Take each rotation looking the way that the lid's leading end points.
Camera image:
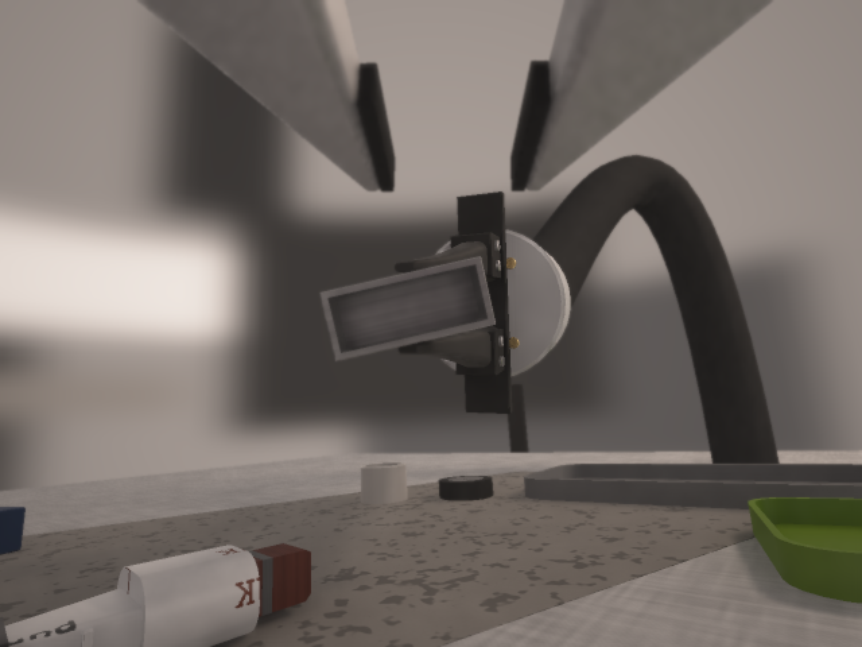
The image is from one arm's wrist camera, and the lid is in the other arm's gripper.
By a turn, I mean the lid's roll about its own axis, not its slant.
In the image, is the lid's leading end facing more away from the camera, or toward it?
Toward
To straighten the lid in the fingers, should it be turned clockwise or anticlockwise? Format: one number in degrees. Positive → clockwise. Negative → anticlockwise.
-10.4
